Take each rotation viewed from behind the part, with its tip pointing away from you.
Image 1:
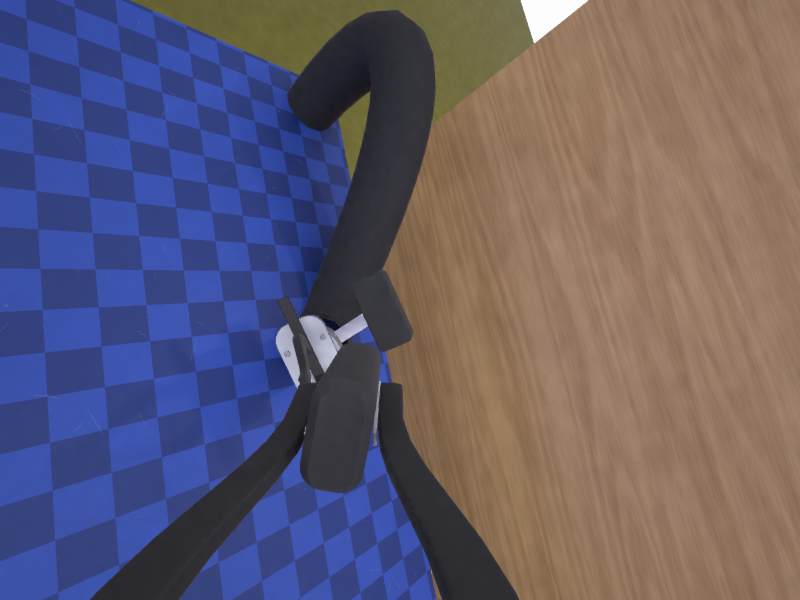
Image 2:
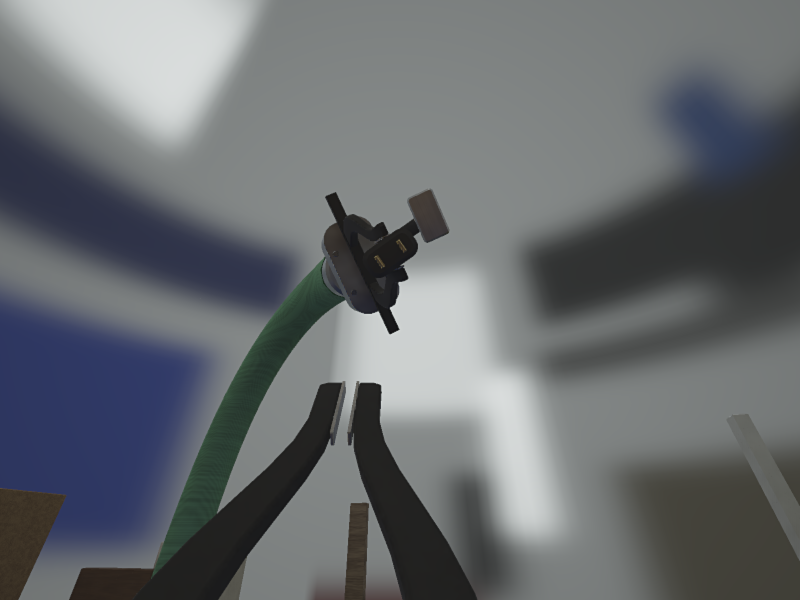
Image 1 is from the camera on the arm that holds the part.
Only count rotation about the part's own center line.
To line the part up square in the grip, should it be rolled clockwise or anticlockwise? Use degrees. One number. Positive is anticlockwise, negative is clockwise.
11
